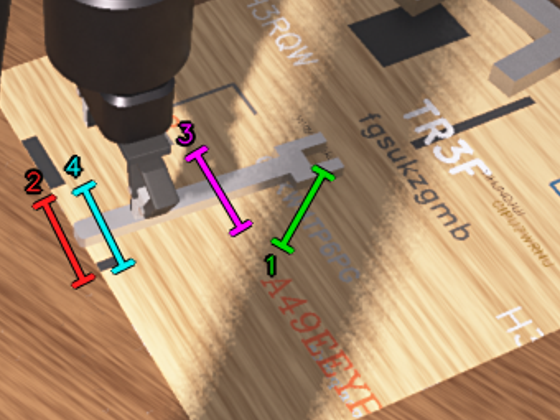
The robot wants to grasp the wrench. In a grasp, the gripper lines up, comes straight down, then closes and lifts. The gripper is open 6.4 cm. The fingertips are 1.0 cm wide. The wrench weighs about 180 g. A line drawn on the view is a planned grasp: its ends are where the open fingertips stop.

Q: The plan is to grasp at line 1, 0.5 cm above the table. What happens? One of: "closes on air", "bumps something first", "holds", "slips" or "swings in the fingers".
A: bumps something first
